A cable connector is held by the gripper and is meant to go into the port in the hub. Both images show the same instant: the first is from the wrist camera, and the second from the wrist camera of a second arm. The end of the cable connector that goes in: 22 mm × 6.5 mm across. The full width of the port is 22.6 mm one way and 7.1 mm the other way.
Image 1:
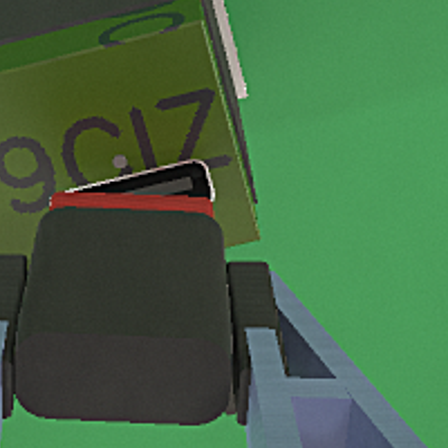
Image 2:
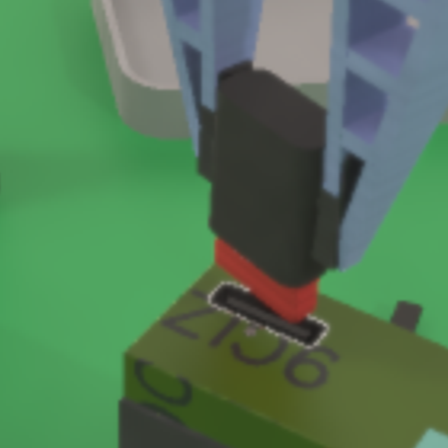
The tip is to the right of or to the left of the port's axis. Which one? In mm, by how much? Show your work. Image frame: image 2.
Tip at (263, 284), port at (267, 314)
Gap along the axis ≈ 8.4 mm
Pushed straight in, it lands at (260, 318)
Its miss has a component of 6.6 px to the left
Scale that way ≈ 5.36 px/mm
Offset = 6.6 / 5.36 = 1.2 mm
=> 1.2 mm left

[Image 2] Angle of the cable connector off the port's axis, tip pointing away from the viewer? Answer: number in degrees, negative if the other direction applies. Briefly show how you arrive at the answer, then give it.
If it were straight, the cable connector would be seen about 50° from end-on
It's seen about 48° from end-on
Its rear end leans 50 - 48 = 2° toward the viewer, so its tip points away from the viewer
=> +2

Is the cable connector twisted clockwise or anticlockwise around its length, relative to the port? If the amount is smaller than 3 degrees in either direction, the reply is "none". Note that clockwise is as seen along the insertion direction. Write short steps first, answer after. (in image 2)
Across its tip, its midline runs from (223, 252) to (305, 317)
Matched to the port, that would run from (212, 261) to (316, 308)
So it's rolled about 17° clockwise
=> clockwise

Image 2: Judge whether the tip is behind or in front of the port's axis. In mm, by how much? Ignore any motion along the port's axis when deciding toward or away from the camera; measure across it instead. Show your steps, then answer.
Image 2: tip at (263, 284), port at (267, 314)
Image 1: tip at (131, 215), port at (131, 199)
Let g be the gap along the axis, d the offset away from image 2's camera, and s the offset to the right in image 2
s ≈ -1.2 mm
In image 2 it looks 5.3 mm out along the axis: 0.75 g + 0.66 d = 5.3
In image 1 it looks -0.1 mm across the axis (right is positive): 0.66 d - 0.75 s = -0.1
Solving: g = 8.4 mm, d = -1.5 mm
=> 1.5 mm in front
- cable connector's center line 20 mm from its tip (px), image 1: (127, 288)
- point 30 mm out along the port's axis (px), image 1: (131, 313)
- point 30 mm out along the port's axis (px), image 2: (281, 185)
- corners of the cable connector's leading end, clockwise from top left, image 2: (210, 260), (236, 245), (318, 309), (292, 325)
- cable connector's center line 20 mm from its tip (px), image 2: (272, 199)
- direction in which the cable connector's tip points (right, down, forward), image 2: [-0.09, 0.72, 0.69]
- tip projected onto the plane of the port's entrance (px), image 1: (131, 187)
